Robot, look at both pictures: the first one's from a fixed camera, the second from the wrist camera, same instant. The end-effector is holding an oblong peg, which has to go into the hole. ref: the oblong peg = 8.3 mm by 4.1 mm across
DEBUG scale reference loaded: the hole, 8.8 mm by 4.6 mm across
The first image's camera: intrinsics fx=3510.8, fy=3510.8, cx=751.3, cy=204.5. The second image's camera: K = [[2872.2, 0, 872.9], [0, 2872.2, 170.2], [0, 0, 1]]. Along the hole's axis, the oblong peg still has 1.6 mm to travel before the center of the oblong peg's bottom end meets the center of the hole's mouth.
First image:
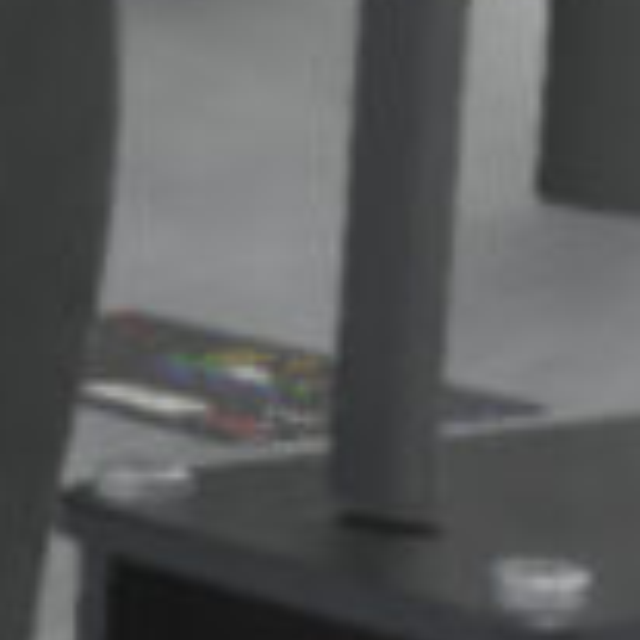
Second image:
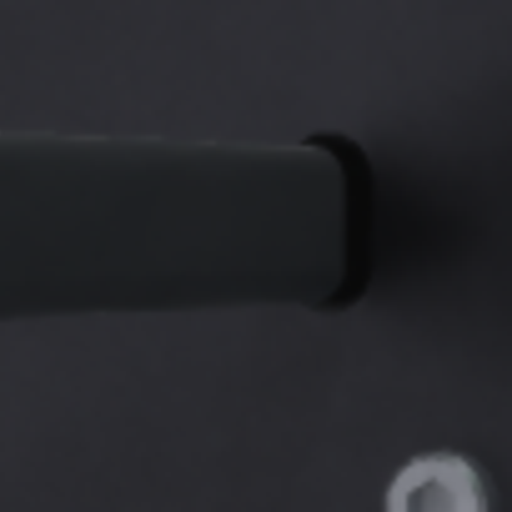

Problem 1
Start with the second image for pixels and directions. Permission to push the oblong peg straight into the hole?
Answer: Yes. It's lined up and straight, so push it straight in.

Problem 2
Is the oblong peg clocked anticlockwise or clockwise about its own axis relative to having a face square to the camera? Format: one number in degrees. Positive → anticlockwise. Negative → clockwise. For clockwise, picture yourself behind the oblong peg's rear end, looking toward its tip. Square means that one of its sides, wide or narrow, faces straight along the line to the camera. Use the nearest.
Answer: -0.1
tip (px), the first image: x=380, y=498
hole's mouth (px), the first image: x=380, y=523
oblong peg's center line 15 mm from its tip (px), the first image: x=395, y=268
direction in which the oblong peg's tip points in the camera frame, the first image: [-0.08, 0.99, 0.11]
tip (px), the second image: x=312, y=225
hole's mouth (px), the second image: x=327, y=222
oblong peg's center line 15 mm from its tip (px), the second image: x=152, y=225
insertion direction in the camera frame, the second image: [0.33, 0.02, 0.94]
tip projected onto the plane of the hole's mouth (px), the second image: x=328, y=225
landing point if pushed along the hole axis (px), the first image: x=378, y=522
